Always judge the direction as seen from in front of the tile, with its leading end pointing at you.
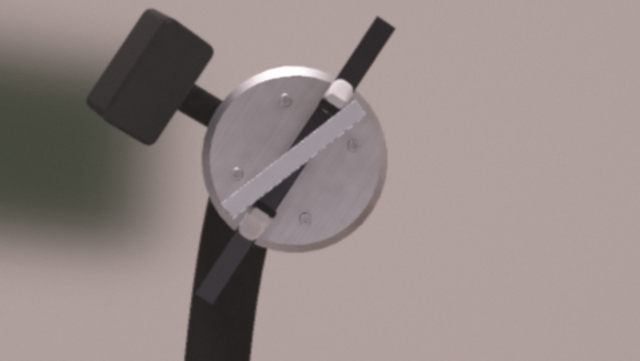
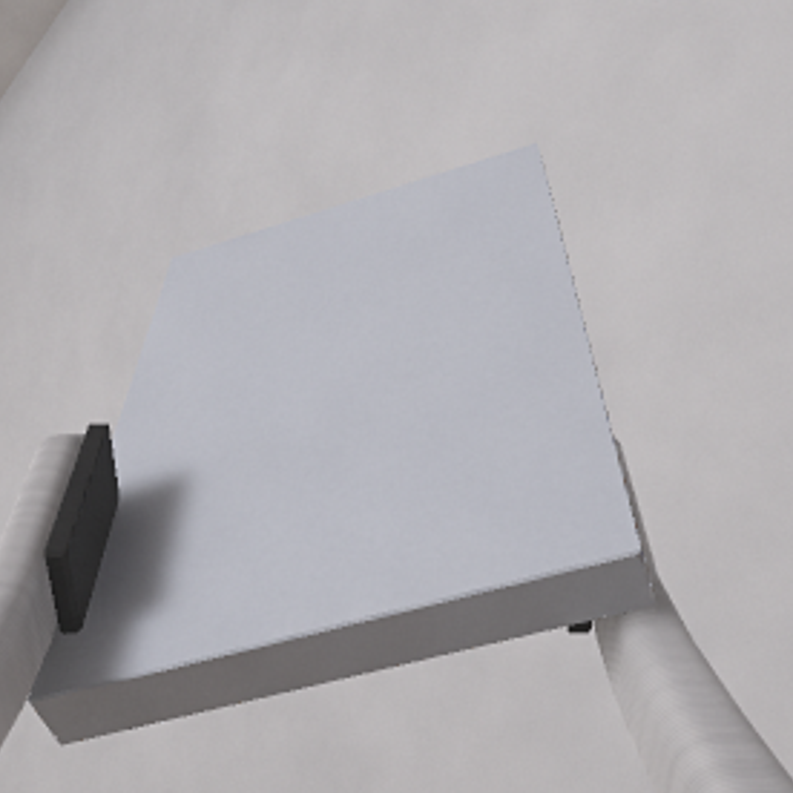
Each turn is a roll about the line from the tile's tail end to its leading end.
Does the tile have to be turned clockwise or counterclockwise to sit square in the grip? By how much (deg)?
Counterclockwise, 19°
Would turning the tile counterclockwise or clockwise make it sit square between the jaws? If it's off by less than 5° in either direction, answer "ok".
Counterclockwise
